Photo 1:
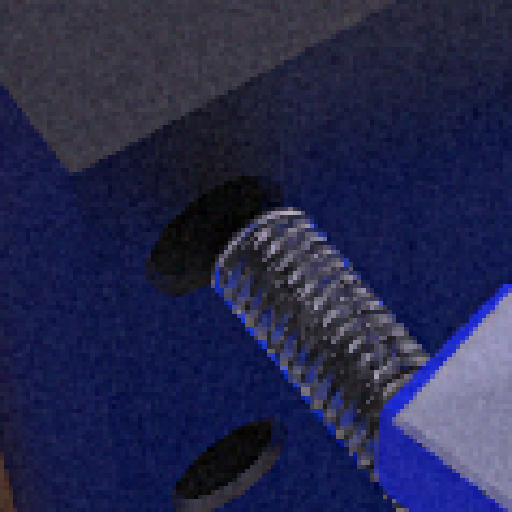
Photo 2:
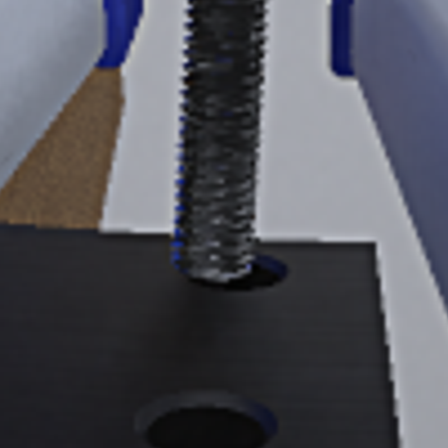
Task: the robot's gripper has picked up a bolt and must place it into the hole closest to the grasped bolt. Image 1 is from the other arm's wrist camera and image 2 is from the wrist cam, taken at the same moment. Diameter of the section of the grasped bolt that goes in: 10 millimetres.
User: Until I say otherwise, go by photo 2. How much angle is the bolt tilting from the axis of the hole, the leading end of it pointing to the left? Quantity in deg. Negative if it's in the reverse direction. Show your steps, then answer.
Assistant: Leading end at [211, 266]
30 mm back along its center line: [226, 25]
If it were straight, that would be at [216, 25]
The difference has a component of 9.5 px to the right
At about 8.62 px/mm, that's 9.5 / 8.62 = 1.1 mm
Its tail end leans asin(1.1 / 30) = 2° that way, so its leading end points to the left
Answer: 2
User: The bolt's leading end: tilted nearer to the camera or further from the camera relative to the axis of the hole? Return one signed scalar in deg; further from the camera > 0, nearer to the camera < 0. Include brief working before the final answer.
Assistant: If it were straight, the bolt would be seen about 68° from end-on
It's seen about 68° from end-on
Its tail end leans 68 - 68 = 0°
Answer: 0
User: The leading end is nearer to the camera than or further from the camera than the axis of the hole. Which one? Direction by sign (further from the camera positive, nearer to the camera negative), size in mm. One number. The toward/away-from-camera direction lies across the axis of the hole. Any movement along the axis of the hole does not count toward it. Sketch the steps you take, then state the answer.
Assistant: Photo 2: leading end at [211, 266], hole at [235, 270]
Photo 1: leading end at [259, 249], hole at [215, 235]
Let g be the gap along the axis, d the offset away from photo 2's camera, and s the offset to the right in photo 2
s ≈ -2.9 mm
In photo 2 it looks 0.4 mm out along the axis: 0.93 g + 0.37 d = 0.4
In photo 1 it looks 2.2 mm across the axis (right is positive): -0.97 d + 0.25 s = 2.2
Solving: g = 1.6 mm, d = -3.0 mm
Answer: -3.0
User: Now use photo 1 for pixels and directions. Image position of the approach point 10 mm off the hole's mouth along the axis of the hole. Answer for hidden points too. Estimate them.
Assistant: [283, 321]
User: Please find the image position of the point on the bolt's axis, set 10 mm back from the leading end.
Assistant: [328, 331]
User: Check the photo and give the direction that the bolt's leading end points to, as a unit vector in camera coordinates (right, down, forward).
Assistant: [-0.56, -0.62, 0.55]
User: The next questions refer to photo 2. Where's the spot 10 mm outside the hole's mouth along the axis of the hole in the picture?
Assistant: [237, 194]
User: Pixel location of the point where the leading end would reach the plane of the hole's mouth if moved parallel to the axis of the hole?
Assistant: [211, 278]
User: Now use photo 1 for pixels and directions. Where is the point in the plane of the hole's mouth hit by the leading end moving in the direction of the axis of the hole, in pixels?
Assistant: [248, 235]
